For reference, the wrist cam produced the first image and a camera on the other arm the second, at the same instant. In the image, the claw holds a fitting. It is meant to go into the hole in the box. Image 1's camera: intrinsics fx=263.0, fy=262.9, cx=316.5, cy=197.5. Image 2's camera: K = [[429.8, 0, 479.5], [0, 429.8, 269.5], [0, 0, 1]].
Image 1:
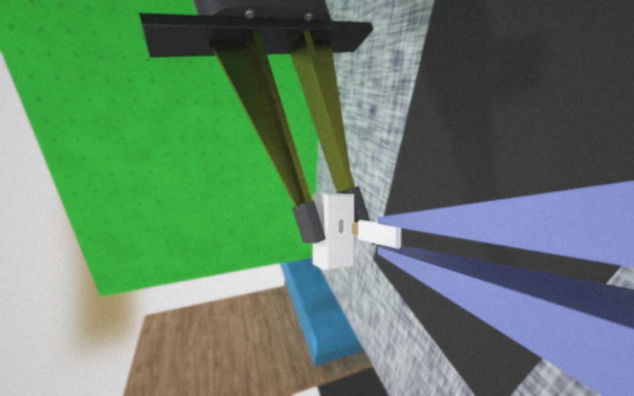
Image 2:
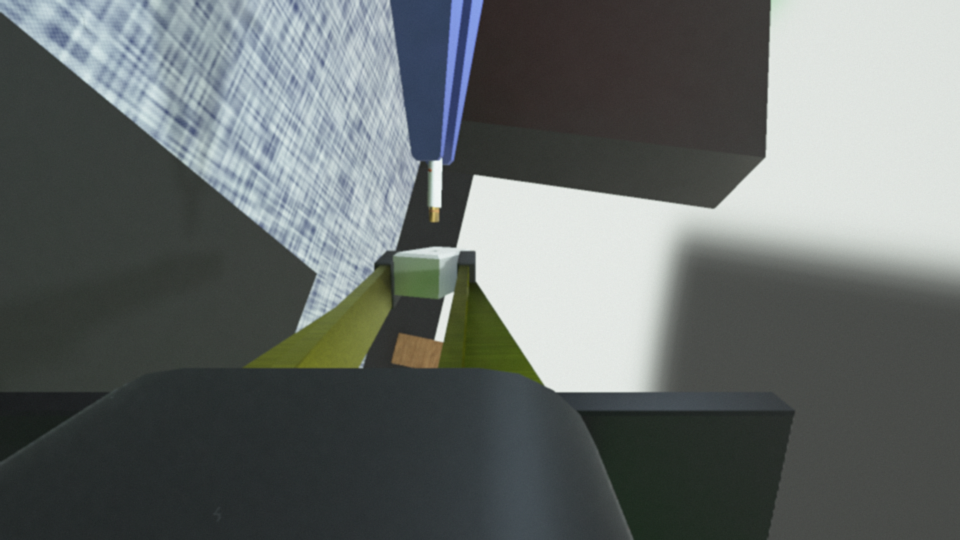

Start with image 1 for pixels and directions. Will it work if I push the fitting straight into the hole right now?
Yes. It's lined up and straight, so slide it straight in.
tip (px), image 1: (353, 228)
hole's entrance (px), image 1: (341, 226)
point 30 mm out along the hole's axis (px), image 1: (377, 232)
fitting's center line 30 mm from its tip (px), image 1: (395, 236)
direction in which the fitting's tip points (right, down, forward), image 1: [-0.43, 0.00, 0.90]
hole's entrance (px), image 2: (433, 250)
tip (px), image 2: (433, 221)
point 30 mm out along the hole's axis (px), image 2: (435, 175)
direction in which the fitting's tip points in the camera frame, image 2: [-0.04, 0.99, 0.12]
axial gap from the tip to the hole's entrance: 12 mm
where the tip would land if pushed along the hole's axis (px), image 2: (433, 250)
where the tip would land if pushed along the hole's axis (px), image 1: (341, 226)
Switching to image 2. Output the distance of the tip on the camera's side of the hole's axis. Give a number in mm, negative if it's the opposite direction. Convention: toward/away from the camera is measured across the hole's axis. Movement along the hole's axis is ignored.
0
